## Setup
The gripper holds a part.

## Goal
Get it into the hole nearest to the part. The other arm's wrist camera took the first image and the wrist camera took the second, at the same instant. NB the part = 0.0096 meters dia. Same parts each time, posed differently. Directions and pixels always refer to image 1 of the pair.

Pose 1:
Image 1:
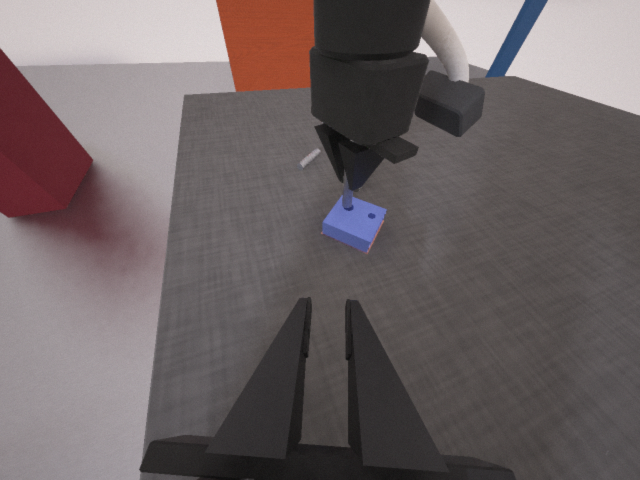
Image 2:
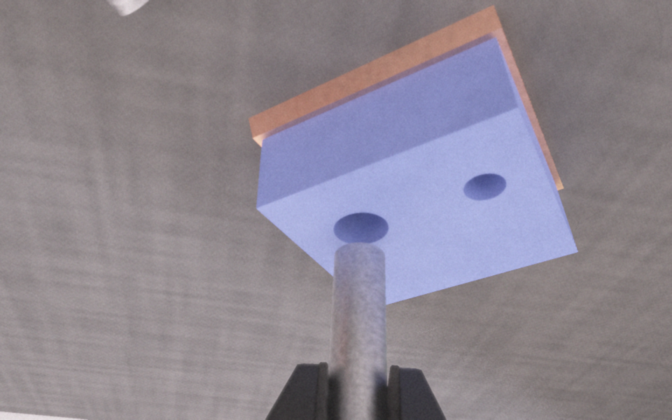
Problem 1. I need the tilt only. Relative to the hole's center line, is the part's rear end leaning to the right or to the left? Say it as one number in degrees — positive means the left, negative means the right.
2
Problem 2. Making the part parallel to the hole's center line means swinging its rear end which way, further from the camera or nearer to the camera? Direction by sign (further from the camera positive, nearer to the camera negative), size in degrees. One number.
-2
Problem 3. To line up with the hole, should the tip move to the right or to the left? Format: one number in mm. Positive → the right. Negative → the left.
2.3
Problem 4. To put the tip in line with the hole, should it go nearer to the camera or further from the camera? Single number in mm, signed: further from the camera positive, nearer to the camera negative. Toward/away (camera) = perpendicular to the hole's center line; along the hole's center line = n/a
1.6
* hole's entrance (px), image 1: (348, 207)
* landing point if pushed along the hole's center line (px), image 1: (346, 207)

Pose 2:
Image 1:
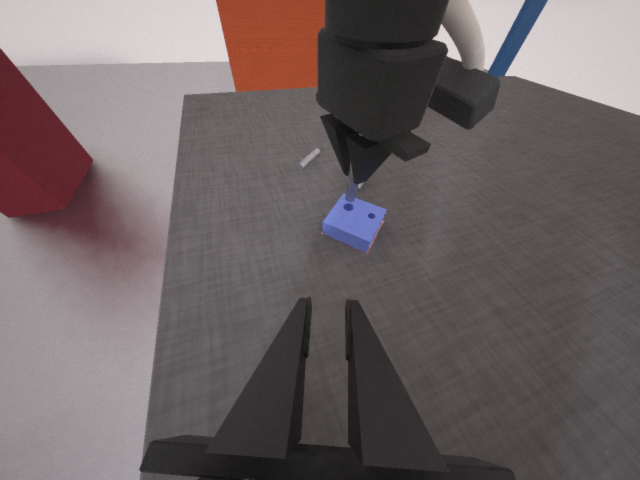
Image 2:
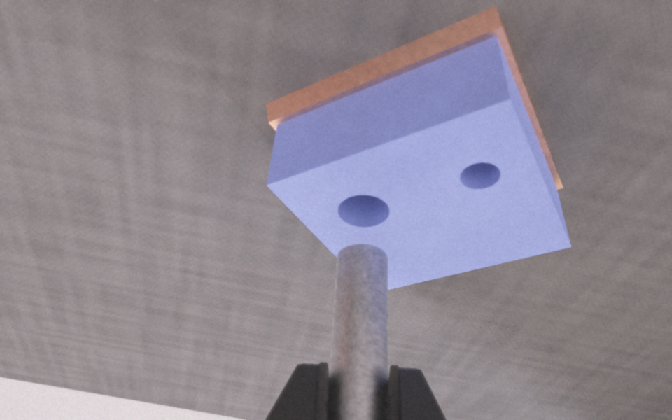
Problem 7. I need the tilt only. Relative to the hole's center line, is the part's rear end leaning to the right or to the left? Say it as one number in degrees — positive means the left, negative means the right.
0
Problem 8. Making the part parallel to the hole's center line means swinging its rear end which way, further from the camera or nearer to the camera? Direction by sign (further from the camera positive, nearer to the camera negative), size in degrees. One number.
0
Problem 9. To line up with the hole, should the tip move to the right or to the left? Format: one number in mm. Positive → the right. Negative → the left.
0.0
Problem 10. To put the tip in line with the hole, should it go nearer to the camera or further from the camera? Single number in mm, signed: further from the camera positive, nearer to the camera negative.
0.0
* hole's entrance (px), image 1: (348, 207)
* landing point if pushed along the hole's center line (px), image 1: (348, 207)
